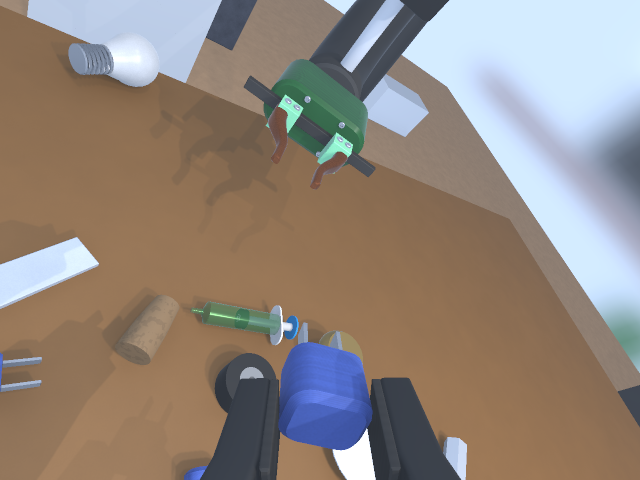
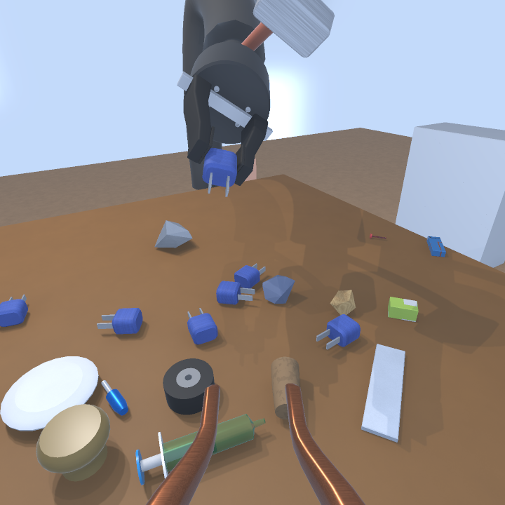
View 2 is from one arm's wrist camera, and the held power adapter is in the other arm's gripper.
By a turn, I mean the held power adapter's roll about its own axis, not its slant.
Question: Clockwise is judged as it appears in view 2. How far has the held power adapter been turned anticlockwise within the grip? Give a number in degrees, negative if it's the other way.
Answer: 19
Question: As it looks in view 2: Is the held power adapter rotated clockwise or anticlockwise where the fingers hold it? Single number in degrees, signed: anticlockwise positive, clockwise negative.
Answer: 19
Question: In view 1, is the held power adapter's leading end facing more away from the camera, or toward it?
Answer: away
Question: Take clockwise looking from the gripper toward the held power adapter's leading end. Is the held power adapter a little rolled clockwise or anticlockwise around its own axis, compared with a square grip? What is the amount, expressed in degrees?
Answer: clockwise, 19 degrees
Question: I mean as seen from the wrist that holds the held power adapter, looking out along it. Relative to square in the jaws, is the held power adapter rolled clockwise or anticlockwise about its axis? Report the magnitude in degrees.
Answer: clockwise, 19 degrees
